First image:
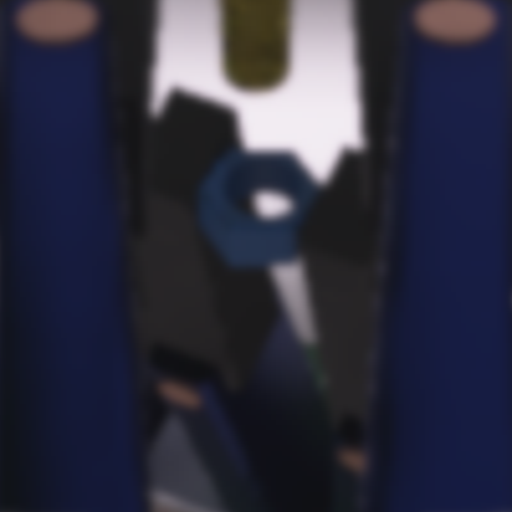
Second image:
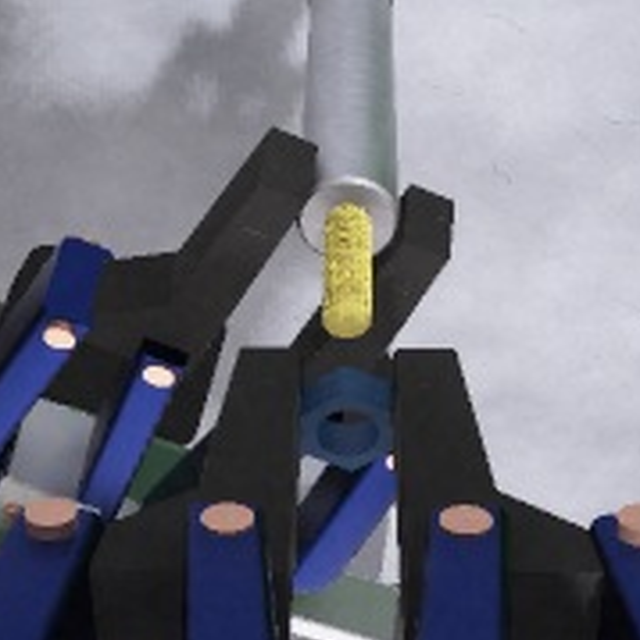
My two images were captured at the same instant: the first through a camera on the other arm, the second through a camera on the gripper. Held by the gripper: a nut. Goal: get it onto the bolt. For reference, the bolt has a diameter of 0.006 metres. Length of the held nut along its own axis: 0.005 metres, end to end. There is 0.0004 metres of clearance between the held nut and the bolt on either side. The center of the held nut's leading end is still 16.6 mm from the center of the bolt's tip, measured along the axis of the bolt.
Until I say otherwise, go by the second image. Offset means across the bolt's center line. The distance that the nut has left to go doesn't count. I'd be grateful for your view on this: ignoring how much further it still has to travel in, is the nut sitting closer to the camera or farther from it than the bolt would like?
closer

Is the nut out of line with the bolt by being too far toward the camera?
Yes

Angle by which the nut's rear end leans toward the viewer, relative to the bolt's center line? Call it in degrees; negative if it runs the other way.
0
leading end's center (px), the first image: (262, 186)
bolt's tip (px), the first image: (255, 70)
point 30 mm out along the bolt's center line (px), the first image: (255, 292)
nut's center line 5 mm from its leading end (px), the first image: (261, 222)
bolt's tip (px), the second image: (346, 319)
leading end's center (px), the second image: (347, 402)
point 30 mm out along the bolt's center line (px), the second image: (345, 499)
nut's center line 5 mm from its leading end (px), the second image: (347, 433)
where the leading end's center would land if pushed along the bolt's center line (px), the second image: (348, 309)
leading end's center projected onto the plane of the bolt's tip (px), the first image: (262, 57)
